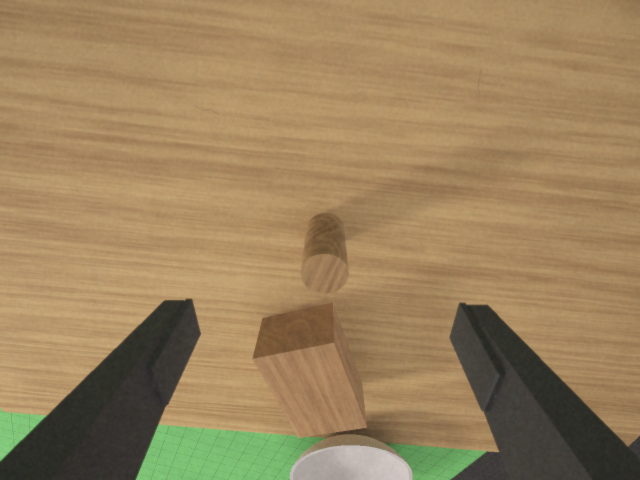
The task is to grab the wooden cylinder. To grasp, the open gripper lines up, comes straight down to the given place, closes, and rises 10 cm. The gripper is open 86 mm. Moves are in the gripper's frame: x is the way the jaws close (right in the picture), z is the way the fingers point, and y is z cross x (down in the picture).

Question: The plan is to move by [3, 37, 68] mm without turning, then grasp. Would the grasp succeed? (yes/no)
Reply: no

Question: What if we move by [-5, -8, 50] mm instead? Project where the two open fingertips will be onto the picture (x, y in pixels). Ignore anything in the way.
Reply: [222, 227] and [408, 228]

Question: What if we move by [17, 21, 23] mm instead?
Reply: [264, 317] and [464, 320]
